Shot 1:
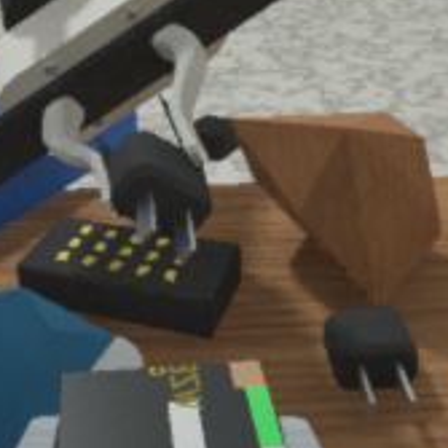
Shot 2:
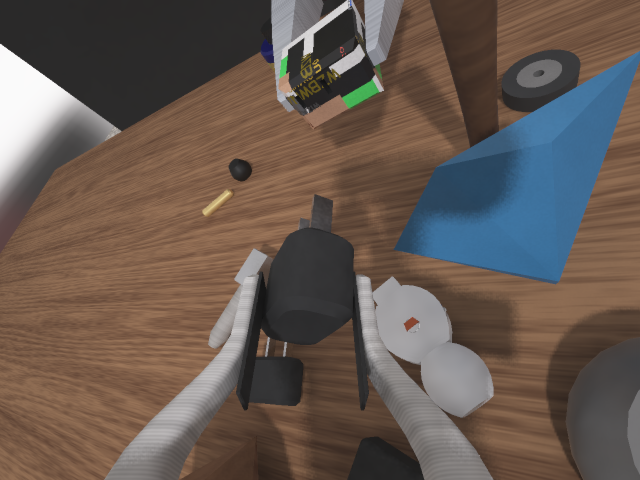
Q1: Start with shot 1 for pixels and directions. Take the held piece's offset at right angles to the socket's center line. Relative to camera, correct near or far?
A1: Near

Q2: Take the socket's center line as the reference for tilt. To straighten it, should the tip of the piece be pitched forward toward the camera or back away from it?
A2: The tip should be pitched forward toward the camera.

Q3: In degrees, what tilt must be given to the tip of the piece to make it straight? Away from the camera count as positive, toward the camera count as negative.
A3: -7°

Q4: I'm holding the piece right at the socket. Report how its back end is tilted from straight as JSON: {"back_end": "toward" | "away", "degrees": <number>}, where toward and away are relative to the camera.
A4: {"back_end": "toward", "degrees": 7}
